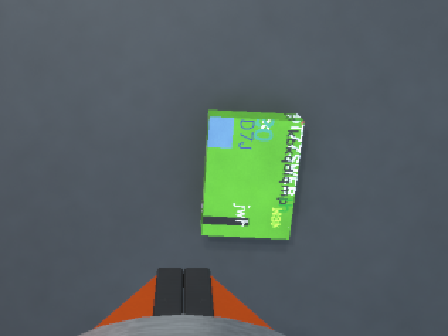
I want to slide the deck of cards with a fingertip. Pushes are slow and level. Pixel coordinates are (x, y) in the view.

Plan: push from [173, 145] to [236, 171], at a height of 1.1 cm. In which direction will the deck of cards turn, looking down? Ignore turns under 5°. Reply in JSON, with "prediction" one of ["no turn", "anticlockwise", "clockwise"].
{"prediction": "no turn"}
